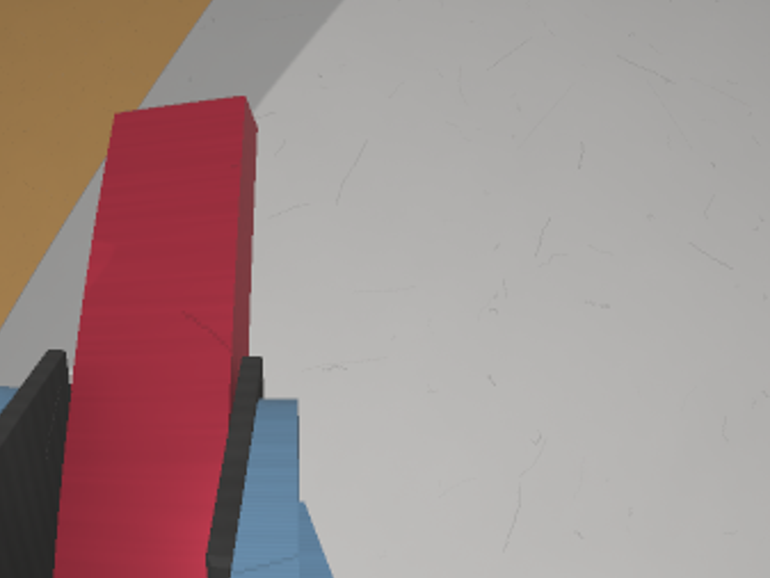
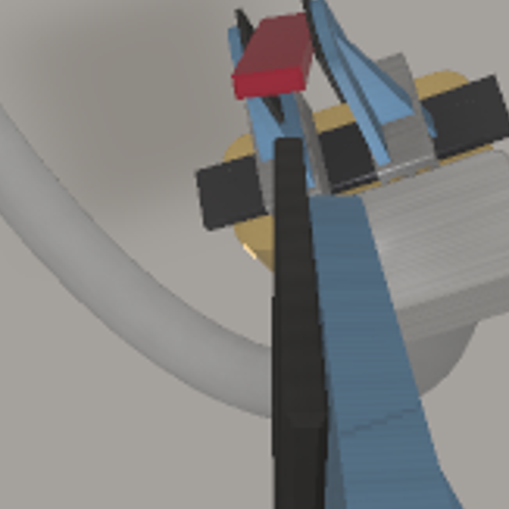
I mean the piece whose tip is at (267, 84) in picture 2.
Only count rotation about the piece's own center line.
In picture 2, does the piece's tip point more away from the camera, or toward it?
Toward

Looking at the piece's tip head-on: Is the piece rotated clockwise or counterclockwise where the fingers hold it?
Clockwise

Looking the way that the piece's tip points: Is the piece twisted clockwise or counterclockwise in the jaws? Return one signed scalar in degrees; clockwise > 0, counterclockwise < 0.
-10.5

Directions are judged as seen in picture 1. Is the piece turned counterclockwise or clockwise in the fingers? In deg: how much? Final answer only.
Counterclockwise, 10.5 deg

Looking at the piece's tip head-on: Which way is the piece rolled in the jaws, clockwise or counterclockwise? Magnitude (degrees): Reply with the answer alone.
Clockwise, 10.5 deg
